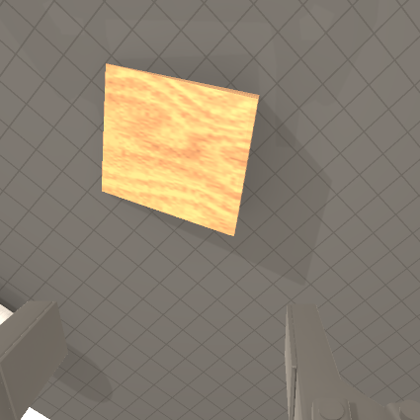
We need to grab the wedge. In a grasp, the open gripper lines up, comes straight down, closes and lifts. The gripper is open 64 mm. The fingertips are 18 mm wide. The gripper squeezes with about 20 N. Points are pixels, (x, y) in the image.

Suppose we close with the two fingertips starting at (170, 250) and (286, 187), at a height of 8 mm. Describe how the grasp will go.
It slips out as the fingers close.
